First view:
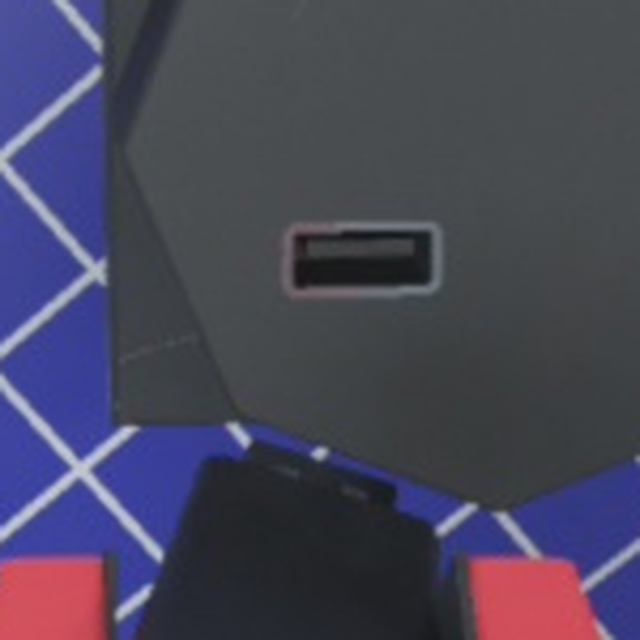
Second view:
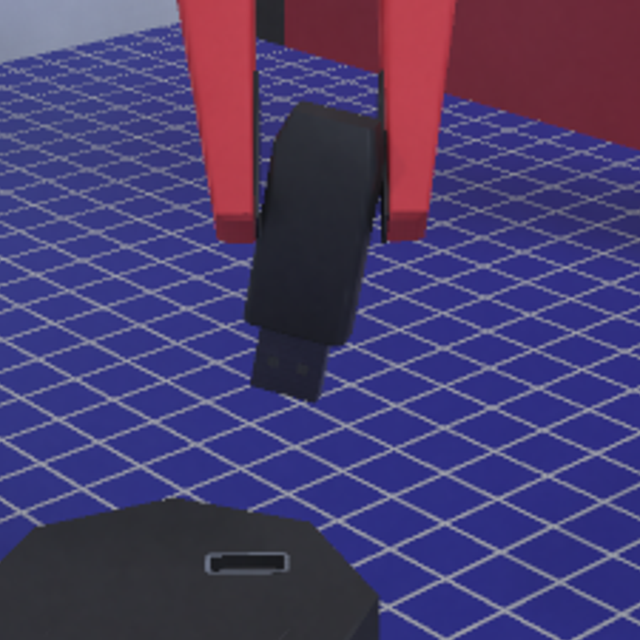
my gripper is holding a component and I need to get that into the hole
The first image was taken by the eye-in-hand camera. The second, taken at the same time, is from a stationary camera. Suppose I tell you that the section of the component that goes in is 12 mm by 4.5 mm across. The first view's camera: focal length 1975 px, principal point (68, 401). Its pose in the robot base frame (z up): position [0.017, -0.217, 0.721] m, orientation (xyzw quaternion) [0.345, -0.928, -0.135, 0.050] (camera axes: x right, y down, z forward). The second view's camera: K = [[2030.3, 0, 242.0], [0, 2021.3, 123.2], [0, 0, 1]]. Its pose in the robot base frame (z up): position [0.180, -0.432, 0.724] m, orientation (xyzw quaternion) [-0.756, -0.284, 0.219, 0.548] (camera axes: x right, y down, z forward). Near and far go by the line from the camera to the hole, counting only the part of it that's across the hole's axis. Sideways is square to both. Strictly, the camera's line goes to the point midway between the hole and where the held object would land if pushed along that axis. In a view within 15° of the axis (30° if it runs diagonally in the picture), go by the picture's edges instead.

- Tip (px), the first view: (315, 485)
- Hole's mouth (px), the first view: (362, 259)
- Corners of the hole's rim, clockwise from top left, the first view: (291, 232), (433, 229), (432, 286), (291, 289)
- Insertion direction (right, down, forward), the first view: [0.00, -0.28, 0.96]
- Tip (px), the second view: (285, 390)
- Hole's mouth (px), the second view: (247, 563)
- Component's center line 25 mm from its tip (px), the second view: (310, 258)
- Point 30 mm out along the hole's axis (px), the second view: (243, 403)
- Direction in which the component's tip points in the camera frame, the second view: [-0.16, 0.94, 0.31]
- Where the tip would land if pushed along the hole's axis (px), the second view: (287, 527)
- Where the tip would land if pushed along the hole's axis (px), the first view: (280, 390)
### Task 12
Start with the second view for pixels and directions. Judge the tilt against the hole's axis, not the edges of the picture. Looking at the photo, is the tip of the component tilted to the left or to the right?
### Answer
To the left.
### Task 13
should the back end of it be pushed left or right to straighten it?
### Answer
left
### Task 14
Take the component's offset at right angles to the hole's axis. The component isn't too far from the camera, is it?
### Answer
Yes, it is.
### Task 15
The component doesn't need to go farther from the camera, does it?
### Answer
No, it doesn't.
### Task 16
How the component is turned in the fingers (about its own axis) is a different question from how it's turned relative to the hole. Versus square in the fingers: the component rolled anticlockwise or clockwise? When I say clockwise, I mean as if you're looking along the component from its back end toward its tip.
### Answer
Clockwise
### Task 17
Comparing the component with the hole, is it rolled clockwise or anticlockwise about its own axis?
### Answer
Clockwise
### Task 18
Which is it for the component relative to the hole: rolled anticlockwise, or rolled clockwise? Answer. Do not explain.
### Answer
Clockwise
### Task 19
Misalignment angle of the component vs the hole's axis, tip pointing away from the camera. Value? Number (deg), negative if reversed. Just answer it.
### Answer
0
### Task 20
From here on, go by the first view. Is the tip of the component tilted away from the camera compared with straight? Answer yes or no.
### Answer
yes
